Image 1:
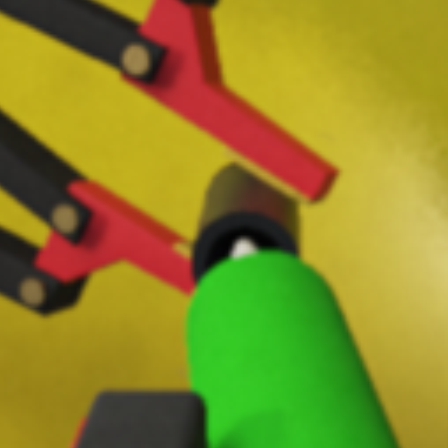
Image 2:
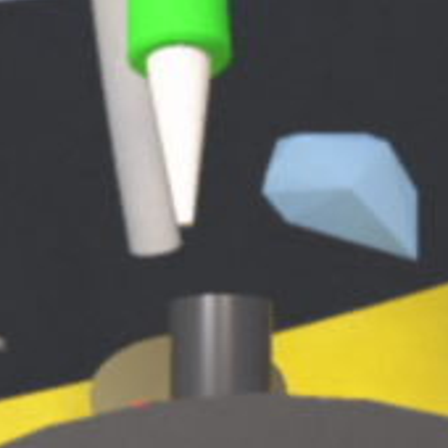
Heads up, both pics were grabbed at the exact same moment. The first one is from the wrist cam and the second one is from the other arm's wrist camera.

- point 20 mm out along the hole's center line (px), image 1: (240, 308)
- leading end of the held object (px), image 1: (244, 249)
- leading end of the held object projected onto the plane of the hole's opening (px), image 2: (184, 300)
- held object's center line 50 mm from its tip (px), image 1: (278, 384)
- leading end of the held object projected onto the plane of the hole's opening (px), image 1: (247, 223)
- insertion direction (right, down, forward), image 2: [-0.01, 0.95, -0.33]
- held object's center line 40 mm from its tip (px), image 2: (177, 23)
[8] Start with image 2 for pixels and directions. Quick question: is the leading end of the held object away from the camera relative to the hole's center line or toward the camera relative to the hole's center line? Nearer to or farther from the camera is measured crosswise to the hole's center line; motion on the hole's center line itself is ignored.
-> toward
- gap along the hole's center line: 13.3 mm
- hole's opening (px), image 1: (245, 265)
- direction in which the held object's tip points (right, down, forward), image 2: [0.04, 0.91, -0.42]
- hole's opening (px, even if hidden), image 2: (220, 302)
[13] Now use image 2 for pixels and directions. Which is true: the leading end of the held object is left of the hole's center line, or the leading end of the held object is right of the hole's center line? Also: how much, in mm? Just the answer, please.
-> left, 6.1 mm
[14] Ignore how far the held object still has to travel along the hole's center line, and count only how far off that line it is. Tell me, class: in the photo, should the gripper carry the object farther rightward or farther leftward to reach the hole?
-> It should carry it farther rightward.
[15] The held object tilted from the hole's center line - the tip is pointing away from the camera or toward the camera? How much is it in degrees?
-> toward, 6°
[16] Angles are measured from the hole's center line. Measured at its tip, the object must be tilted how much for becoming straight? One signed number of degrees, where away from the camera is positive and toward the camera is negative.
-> +6°
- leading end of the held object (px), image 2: (185, 223)
